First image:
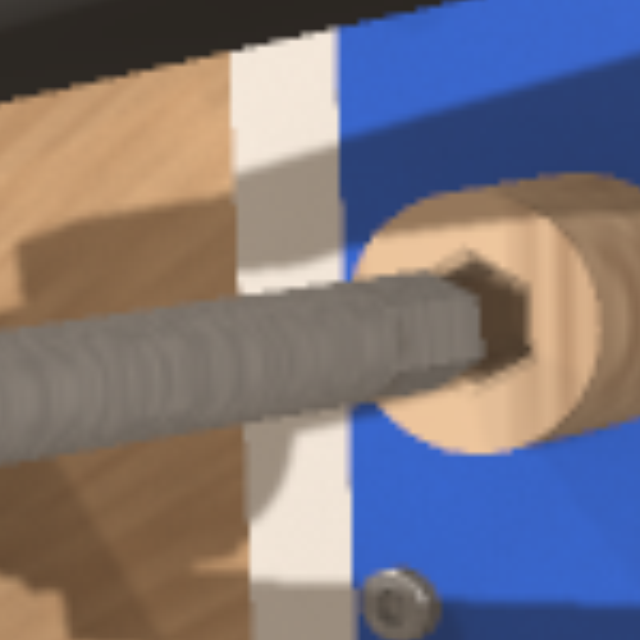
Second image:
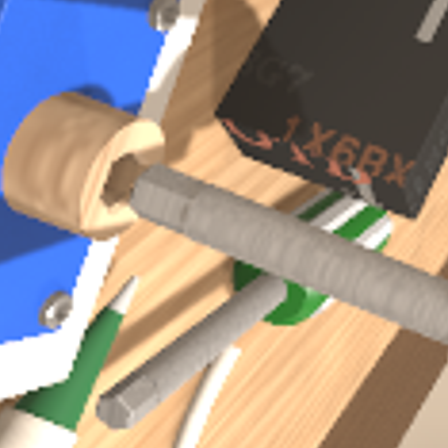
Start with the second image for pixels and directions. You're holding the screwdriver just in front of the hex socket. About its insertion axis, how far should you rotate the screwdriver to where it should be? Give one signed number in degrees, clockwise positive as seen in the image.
+5.9°

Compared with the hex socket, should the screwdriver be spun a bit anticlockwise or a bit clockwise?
clockwise
